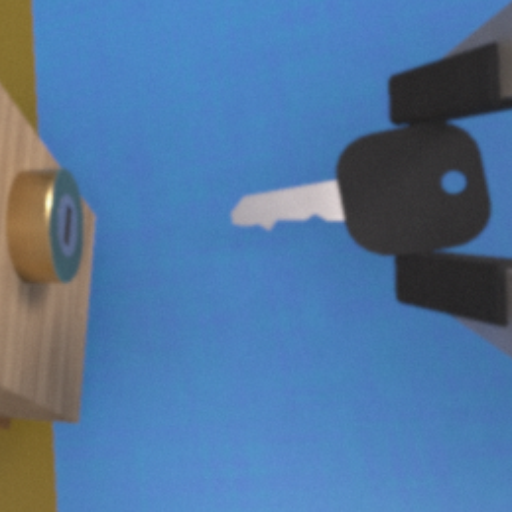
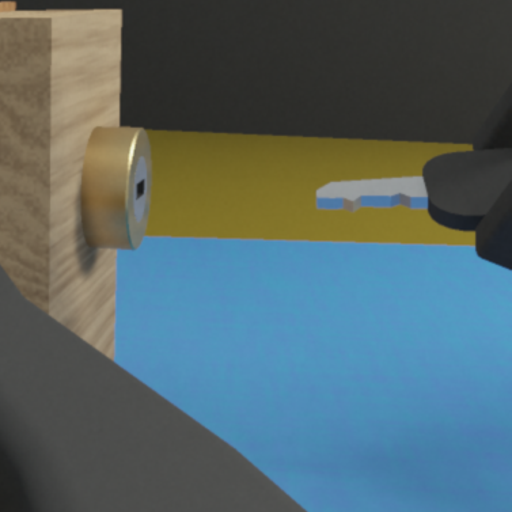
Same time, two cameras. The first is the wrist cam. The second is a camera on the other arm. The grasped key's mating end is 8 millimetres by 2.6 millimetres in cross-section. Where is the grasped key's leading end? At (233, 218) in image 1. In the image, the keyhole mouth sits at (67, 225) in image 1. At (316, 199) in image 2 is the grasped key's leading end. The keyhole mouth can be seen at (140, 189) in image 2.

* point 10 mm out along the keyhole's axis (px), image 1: (111, 224)
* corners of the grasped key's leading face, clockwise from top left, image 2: (316, 190), (316, 197), (317, 208), (316, 201)
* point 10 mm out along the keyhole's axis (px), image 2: (188, 191)
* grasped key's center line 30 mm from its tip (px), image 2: (482, 189)
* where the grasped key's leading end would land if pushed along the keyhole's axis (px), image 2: (140, 191)
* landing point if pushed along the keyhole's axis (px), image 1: (68, 223)
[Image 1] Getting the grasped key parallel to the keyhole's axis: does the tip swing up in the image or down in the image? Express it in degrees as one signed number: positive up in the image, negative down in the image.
8
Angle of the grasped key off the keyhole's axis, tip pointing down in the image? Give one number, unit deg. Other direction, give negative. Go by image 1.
8
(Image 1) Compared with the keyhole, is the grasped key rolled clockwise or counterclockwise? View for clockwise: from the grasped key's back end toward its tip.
counterclockwise
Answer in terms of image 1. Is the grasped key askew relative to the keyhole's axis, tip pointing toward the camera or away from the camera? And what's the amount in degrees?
away, 3 degrees
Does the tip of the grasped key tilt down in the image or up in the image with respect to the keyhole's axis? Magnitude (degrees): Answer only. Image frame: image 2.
down, 7 degrees
